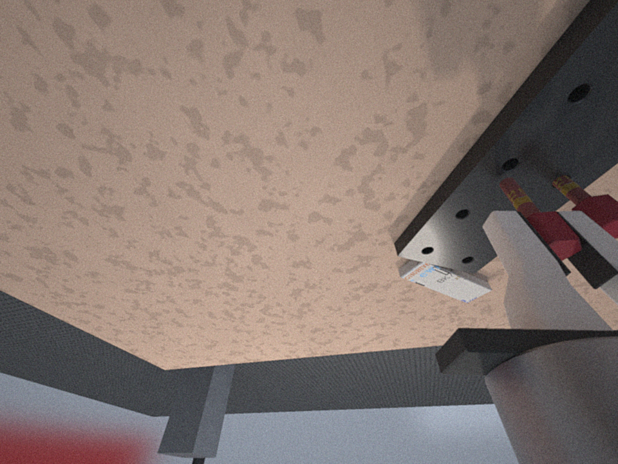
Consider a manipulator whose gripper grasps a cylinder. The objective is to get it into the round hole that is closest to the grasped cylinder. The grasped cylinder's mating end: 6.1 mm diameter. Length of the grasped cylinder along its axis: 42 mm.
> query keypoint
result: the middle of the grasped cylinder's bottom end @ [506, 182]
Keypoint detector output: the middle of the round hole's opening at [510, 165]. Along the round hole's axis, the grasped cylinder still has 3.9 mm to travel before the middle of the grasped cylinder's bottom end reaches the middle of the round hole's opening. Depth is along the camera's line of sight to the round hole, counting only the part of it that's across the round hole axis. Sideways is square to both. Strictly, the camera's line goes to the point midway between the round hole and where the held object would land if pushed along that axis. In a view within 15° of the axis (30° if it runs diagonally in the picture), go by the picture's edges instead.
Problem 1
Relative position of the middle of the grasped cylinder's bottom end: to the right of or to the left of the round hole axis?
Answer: Left
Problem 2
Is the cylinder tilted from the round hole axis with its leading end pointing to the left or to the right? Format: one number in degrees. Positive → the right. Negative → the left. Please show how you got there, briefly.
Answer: Leading end at [506, 182]
30 mm back along its center line: [541, 228]
If it were straight, that would be at [547, 228]
The difference has a component of 4.6 px to the left
At about 3.25 px/mm, that's 4.6 / 3.25 = 1.4 mm
Its back end leans asin(1.4 / 30) = 3° that way, so its leading end points to the right
Final answer: 3
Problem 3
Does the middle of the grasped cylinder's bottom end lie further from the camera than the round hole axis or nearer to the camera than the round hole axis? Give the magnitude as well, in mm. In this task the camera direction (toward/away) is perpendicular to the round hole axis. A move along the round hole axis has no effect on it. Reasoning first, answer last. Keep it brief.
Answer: Leading end at [506, 182], round hole at [510, 165]
Gap along the axis ≈ 3.9 mm
Pushed straight in, it lands at [502, 178]
Its miss has a component of 6.6 px further from the camera
Scale that way ≈ 1.55 px/mm
Offset = 6.6 / 1.55 = 4.3 mm
Final answer: 4.3 mm further
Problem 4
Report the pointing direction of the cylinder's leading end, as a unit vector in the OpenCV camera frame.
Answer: [0.10, -0.70, 0.71]
